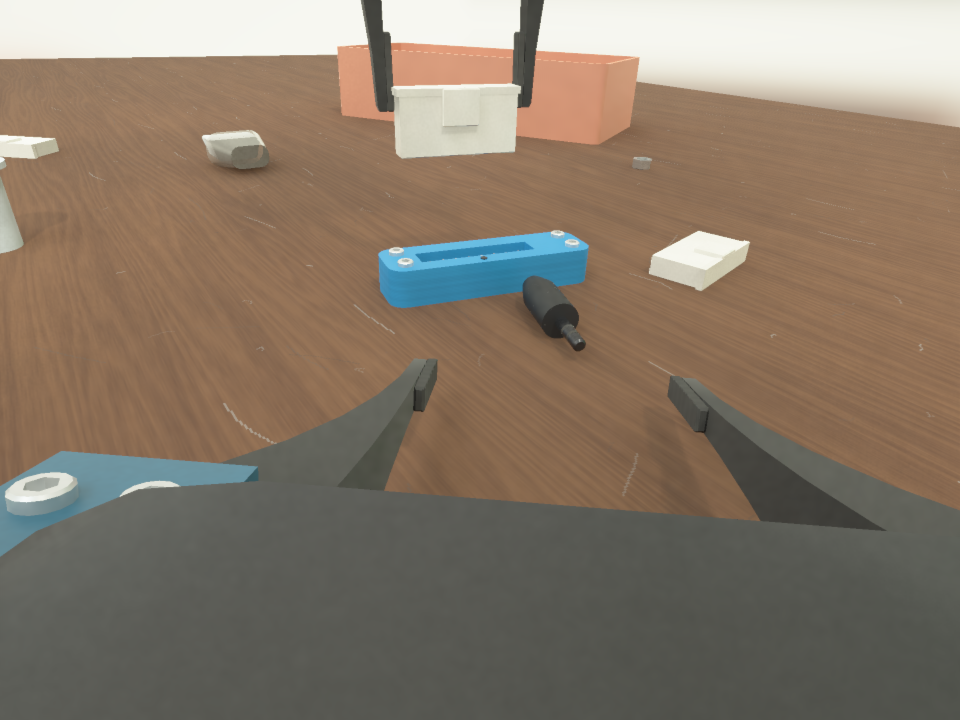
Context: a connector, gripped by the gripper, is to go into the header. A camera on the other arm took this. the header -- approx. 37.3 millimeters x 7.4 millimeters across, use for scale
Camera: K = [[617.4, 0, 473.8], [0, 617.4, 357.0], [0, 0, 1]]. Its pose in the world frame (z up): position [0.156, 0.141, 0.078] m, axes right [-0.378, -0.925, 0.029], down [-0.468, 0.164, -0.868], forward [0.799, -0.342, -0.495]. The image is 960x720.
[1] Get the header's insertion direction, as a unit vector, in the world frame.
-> [0.00, 0.00, -1.00]

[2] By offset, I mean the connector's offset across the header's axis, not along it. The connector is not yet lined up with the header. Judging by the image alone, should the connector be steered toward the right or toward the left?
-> Toward the right

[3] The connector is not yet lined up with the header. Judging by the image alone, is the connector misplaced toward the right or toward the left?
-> Toward the left

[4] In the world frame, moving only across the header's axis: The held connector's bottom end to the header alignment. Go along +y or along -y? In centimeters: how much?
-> 0.06 cm -y

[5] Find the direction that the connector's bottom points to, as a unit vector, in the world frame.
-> [0.00, -0.01, -1.00]

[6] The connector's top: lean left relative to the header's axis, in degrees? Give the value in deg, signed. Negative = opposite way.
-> +1

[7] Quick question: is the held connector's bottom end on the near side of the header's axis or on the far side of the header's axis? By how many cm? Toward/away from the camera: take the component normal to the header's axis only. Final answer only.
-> 1.50 cm to the far side

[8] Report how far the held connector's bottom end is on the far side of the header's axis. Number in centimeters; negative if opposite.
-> +1.50

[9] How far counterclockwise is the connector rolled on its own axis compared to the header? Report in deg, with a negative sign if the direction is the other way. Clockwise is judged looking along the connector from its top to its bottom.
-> -2

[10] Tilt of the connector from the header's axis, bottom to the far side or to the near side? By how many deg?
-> 0 degrees

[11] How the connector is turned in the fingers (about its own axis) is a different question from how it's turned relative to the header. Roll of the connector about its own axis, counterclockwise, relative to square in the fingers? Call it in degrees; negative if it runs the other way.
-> +4
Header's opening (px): (475, 251)
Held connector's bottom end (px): (456, 153)
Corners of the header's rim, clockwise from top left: (414, 253), (524, 241), (534, 249), (422, 262)
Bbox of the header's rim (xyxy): [414, 241, 534, 262]
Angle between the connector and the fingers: 1 degree
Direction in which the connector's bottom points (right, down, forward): [-0.02, 0.87, 0.50]
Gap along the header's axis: 2.62 cm
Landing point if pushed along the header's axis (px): (455, 235)
